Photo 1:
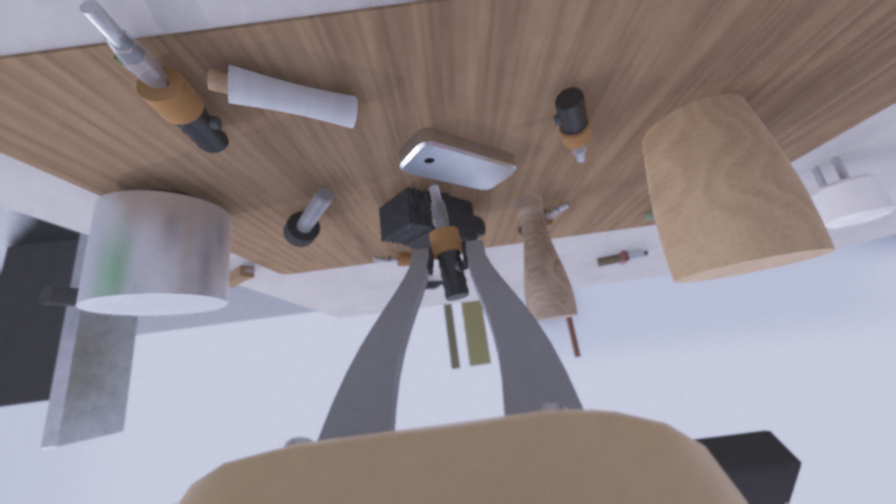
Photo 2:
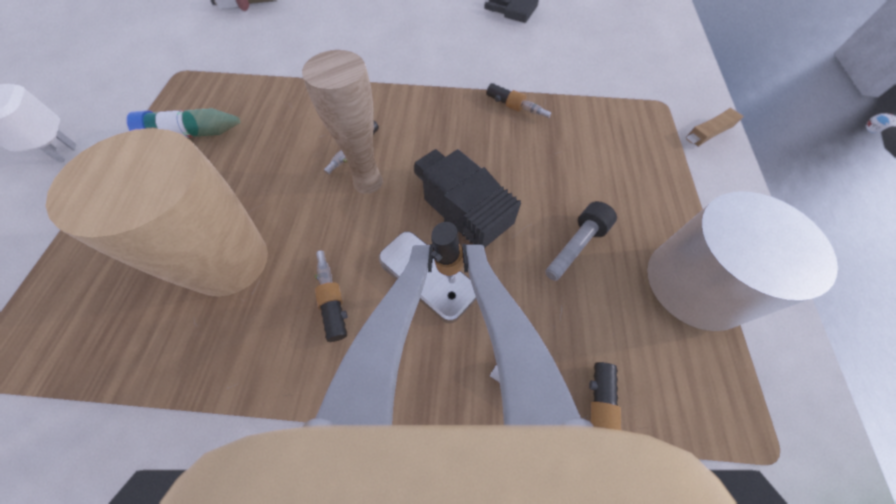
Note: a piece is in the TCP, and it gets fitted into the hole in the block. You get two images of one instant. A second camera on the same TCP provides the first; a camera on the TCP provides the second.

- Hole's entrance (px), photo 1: (429, 160)
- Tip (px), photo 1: (433, 187)
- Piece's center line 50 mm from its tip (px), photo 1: (456, 289)
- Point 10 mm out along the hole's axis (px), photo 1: (431, 179)
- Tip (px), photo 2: (452, 279)
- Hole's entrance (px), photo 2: (451, 295)
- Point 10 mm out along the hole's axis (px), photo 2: (452, 288)
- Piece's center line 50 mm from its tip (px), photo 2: (444, 237)
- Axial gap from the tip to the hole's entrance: 12 mm
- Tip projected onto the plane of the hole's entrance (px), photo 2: (451, 288)
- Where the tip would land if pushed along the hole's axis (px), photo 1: (430, 165)

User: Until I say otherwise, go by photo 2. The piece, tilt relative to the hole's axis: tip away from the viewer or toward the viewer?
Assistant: Away

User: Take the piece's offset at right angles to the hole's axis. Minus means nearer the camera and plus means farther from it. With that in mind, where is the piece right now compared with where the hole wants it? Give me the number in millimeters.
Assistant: +4 mm

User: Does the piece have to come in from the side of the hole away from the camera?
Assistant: Yes

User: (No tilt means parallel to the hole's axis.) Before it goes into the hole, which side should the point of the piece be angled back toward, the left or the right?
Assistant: It should be angled back toward the left.

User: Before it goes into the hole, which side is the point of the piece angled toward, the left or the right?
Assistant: It's angled toward the right.

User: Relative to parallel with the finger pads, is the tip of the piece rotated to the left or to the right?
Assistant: Right

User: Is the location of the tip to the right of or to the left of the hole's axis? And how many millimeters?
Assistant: 0 mm

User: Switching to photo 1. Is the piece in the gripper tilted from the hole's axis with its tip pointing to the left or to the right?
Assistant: Left

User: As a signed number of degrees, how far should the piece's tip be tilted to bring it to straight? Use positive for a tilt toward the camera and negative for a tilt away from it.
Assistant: +4°

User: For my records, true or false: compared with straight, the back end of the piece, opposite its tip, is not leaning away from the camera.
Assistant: True
